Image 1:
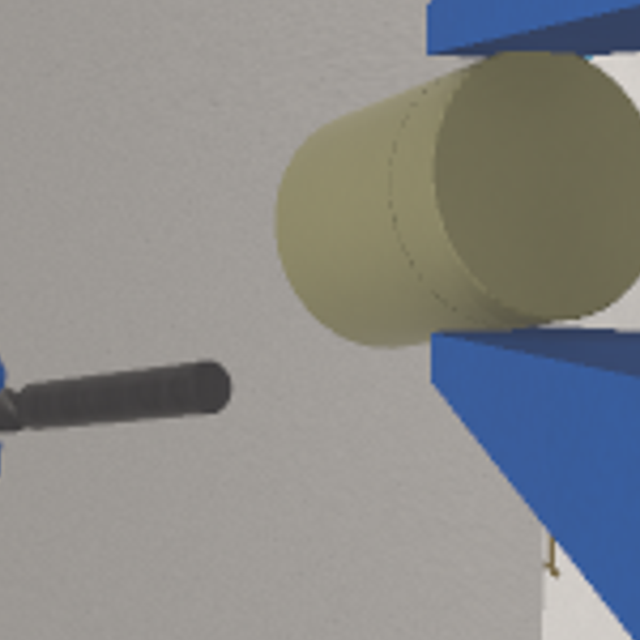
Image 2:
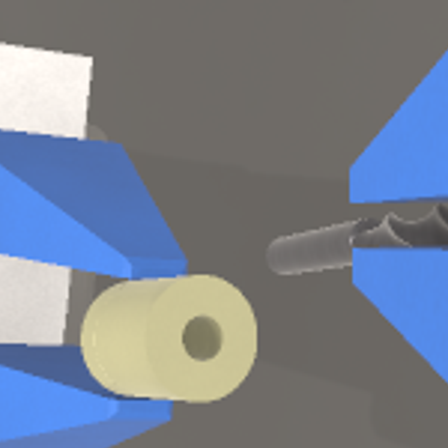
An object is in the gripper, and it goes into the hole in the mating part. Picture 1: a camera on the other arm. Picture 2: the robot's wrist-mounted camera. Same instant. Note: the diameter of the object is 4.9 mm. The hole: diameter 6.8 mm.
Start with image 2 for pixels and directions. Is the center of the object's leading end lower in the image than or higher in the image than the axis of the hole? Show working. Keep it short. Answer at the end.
Leading end at (282, 256), hole at (202, 338)
Gap along the axis ≈ 27.9 mm
Pushed straight in, it lands at (185, 266)
Its miss has a component of 72.6 px up in the image
Scale that way ≈ 6.72 px/mm
Offset = 72.6 / 6.72 = 10.8 mm
Answer: Higher

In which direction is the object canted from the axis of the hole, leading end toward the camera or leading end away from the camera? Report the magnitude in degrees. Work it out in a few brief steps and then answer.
If it were straight, the object would be seen about 31° from end-on
It's seen about 19° from end-on
Its rear end leans 31 - 19 = 12° toward the camera, so its leading end points away from the camera
Answer: Away, 12°

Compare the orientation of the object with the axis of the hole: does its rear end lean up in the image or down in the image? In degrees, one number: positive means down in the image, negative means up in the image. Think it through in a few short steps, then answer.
Leading end at (282, 256)
30 mm back along its center line: (368, 240)
If it were straight, that would be at (420, 242)
The difference has a component of 3.7 px up in the image
At about 8.94 px/mm, that's 3.7 / 8.94 = 0.4 mm
Its rear end leans asin(0.4 / 30) = 1° that way, so its leading end points down in the image
Answer: -1

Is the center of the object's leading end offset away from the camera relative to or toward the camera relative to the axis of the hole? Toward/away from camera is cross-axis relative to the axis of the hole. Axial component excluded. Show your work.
Image 2: leading end at (282, 256), hole at (202, 338)
Image 1: leading end at (213, 386), hole at (383, 228)
Let g be the gap along the axis, d the offset away from image 2's camera, and s the offset downward in image 2
s ≈ -10.8 mm
In image 2 it looks 10.4 mm out along the axis: 0.47 g + 0.88 d + 0.05 s = 10.4
In image 1 it looks 18.5 mm out along the axis: 0.49 g - 0.83 d - 0.27 s = 18.5
Solving: g = 27.8 mm, d = -2.4 mm
Answer: Toward
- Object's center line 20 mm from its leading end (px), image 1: (92, 400)
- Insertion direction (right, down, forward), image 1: [0.48, -0.14, -0.87]
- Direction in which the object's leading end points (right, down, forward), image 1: [0.66, -0.13, -0.74]
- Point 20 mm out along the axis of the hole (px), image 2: (271, 337)
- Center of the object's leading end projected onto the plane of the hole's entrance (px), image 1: (357, 365)

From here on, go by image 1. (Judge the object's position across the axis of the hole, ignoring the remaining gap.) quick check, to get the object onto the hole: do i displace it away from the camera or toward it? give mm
away from the camera, 4.8 mm

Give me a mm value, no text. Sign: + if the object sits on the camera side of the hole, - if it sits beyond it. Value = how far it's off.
4.8

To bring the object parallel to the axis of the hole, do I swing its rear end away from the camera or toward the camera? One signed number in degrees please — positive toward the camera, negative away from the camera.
-13
